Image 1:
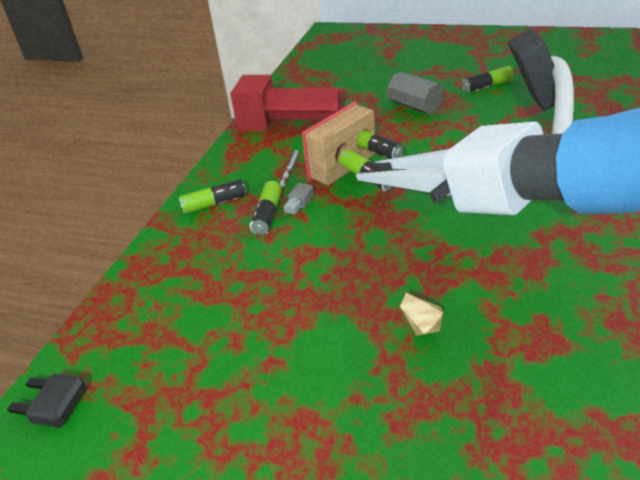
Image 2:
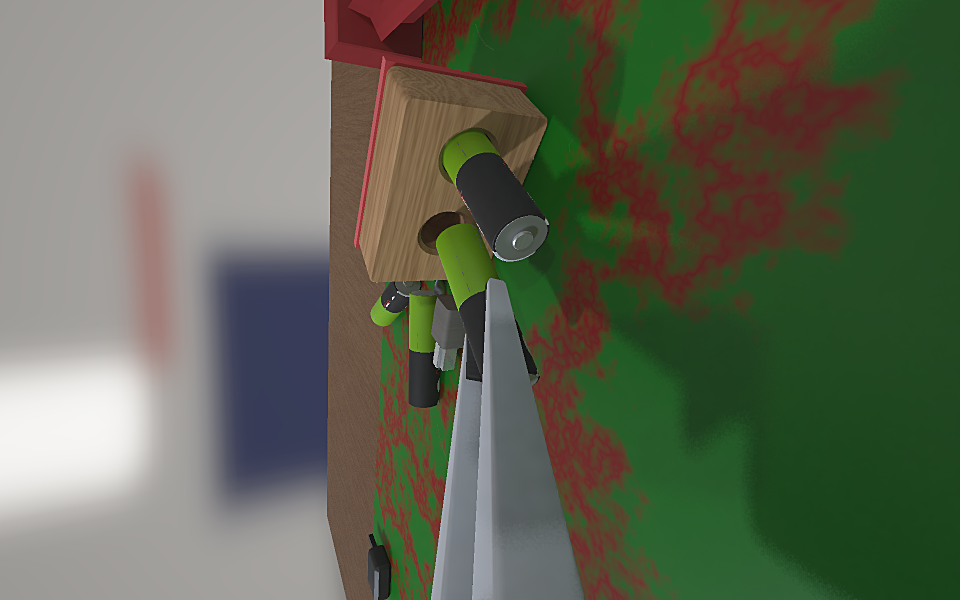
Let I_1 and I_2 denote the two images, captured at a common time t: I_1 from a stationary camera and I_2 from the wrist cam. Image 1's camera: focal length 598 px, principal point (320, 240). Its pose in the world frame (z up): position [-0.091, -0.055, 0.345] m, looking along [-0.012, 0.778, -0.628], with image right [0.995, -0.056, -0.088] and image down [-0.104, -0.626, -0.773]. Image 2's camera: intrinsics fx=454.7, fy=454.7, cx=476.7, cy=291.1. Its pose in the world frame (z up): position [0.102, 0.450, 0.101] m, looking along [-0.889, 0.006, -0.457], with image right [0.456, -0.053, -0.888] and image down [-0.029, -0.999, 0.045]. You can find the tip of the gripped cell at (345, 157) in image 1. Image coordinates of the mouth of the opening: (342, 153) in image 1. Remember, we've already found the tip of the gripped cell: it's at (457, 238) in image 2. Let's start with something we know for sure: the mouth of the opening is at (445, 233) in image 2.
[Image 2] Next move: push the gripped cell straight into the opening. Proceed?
No. Tilt the gripped cell's tail end 5° right and 7° towards the camera, pivoting on its leading end. Shift the gripped cell 3.6 mm left and 2.1 mm towards the camera. Then guide it straight in.
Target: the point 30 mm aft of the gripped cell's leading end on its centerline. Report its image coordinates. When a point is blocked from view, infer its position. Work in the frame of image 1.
(365, 168)
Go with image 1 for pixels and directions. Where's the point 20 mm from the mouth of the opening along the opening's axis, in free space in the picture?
(357, 159)
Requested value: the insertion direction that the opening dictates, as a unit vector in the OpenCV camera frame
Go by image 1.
[-0.72, -0.38, 0.57]
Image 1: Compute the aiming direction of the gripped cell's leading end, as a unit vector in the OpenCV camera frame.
[-0.62, -0.45, 0.64]
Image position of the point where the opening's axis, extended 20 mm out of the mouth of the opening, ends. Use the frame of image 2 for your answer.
(461, 267)
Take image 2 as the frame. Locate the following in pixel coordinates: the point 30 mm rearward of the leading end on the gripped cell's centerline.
(481, 299)
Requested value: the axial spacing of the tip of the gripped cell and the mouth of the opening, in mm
3.5 mm
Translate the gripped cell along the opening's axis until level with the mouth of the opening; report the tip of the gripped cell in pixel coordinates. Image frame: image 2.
(454, 233)
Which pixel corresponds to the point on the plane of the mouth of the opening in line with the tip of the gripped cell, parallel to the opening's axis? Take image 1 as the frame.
(343, 156)
